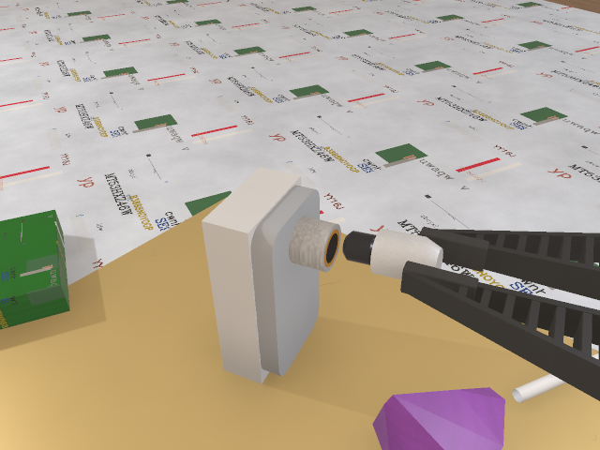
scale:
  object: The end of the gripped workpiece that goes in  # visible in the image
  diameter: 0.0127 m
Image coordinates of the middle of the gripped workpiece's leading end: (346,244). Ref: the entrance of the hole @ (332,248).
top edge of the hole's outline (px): (335,233)
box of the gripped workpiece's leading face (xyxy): [342, 234, 350, 255]
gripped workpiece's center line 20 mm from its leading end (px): (392,254)
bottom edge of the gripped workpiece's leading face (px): (344,255)
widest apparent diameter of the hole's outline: 31 px
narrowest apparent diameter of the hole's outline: 9 px
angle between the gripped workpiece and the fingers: 5 degrees
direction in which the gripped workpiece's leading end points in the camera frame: [-0.89, -0.17, 0.42]
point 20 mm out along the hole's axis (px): (378,260)
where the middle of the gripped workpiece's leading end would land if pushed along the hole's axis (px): (336,242)
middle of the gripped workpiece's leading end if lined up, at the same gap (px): (342,250)
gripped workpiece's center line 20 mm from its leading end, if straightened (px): (392,256)

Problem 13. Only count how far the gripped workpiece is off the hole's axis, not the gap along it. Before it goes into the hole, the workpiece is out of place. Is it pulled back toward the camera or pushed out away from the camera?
Pushed out

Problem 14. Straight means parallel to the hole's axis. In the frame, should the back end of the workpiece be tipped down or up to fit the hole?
down

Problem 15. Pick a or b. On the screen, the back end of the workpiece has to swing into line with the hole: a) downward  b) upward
a
